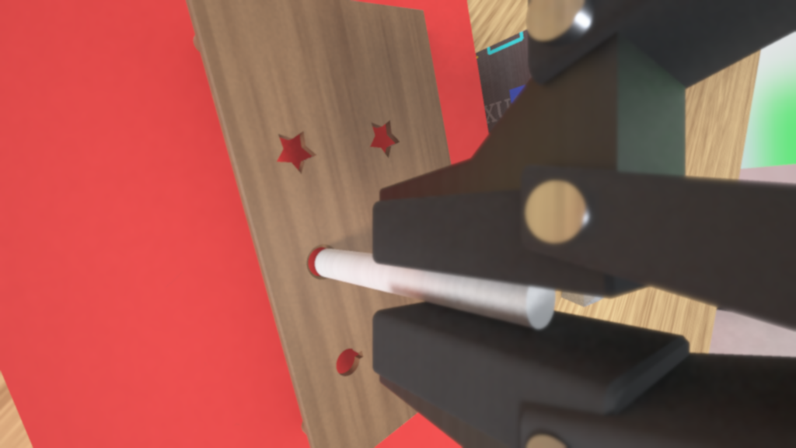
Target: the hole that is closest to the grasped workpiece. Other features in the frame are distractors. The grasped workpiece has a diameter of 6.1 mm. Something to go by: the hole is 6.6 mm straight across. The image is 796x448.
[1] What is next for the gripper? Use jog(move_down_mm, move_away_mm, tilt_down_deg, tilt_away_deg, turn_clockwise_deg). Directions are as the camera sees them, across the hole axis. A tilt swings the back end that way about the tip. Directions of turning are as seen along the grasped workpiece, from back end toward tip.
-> jog(0.0, 0.0, 0, 0, 0)
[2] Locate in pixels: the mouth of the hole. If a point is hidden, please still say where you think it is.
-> (323, 261)
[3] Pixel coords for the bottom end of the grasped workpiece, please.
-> (328, 262)
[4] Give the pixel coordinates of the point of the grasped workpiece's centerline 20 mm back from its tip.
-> (382, 272)
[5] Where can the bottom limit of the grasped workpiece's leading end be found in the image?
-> (325, 276)
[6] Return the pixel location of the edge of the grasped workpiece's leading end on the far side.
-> (340, 264)
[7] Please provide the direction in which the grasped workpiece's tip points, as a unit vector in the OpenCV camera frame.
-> [-0.63, 0.00, 0.78]
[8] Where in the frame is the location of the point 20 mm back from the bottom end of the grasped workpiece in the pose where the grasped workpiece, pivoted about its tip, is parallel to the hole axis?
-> (382, 272)
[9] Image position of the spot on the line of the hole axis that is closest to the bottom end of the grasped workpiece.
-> (328, 262)
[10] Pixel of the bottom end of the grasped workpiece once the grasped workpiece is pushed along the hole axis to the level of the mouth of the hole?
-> (323, 261)
